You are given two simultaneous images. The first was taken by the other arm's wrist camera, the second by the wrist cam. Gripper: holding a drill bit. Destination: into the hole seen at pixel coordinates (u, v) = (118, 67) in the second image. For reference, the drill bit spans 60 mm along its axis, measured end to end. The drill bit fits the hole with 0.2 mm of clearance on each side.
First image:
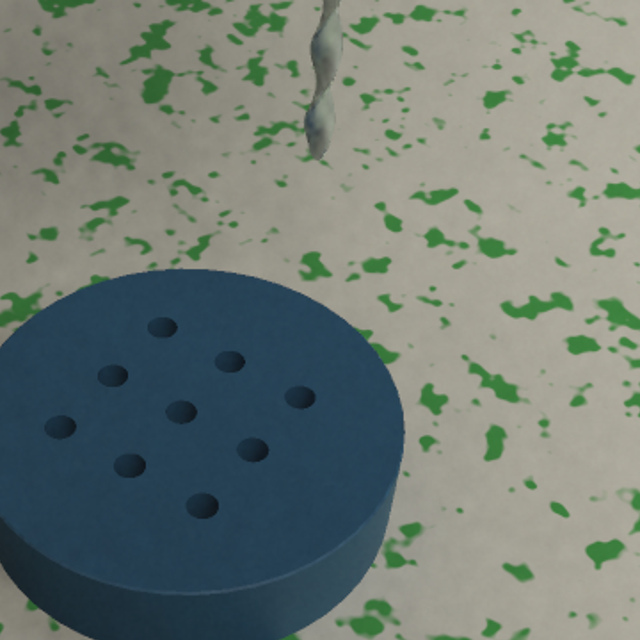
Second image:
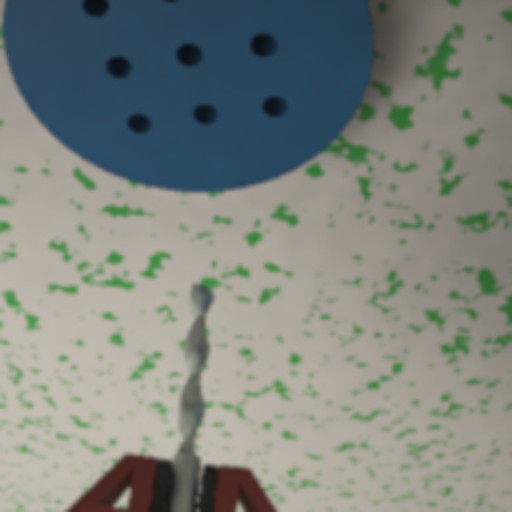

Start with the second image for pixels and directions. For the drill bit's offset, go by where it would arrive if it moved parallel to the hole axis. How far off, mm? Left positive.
-23 mm
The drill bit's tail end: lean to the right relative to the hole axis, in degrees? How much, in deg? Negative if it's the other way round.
+1.5
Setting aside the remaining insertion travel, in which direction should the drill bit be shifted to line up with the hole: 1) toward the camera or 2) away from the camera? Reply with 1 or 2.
1
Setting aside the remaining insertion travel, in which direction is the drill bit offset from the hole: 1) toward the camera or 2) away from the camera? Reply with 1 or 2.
2
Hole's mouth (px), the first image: (252, 449)
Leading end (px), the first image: (316, 151)
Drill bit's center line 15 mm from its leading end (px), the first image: (325, 55)
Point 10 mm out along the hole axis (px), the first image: (255, 404)
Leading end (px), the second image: (202, 288)
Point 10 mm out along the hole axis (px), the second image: (108, 94)
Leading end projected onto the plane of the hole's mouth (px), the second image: (214, 185)
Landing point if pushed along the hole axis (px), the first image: (301, 303)
